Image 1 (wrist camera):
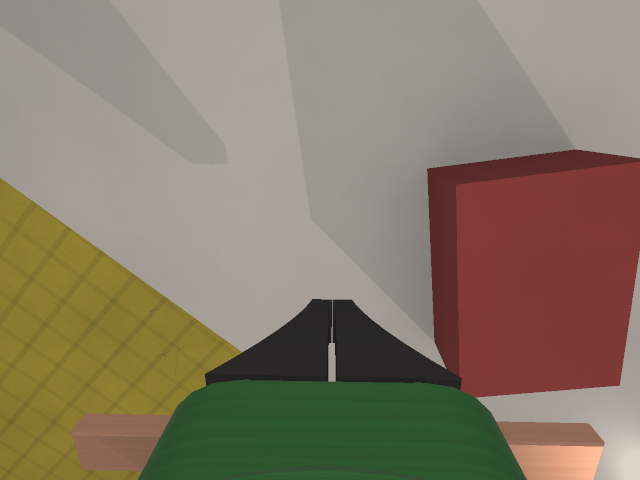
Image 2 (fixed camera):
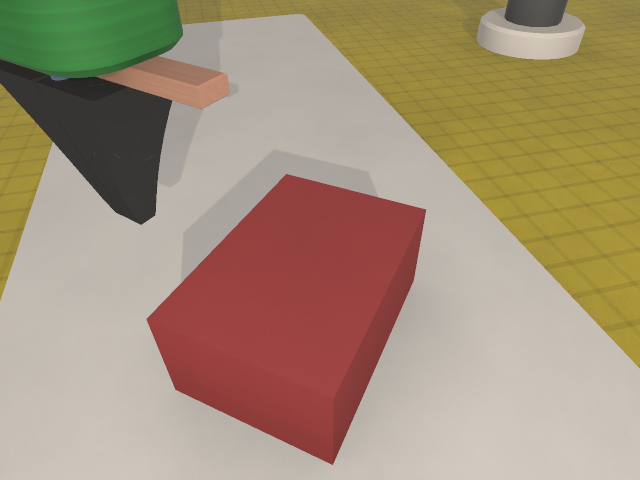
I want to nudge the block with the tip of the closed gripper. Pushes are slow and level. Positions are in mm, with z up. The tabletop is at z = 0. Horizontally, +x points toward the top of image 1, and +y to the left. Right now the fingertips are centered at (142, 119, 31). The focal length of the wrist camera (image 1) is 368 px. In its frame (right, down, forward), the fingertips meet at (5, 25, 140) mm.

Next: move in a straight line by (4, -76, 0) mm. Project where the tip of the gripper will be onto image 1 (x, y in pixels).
(537, 301)

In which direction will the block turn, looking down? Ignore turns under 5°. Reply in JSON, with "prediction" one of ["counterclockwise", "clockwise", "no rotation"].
{"prediction": "counterclockwise"}

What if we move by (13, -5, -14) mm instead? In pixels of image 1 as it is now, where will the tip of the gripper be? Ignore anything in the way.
(343, 261)

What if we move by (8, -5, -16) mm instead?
(345, 271)

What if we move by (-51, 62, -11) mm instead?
(195, 392)
